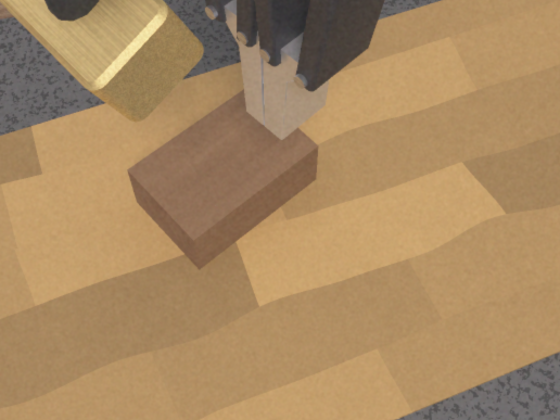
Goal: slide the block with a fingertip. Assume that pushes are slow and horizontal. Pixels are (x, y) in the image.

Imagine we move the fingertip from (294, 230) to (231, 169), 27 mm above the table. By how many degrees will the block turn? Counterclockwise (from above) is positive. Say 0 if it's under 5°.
0
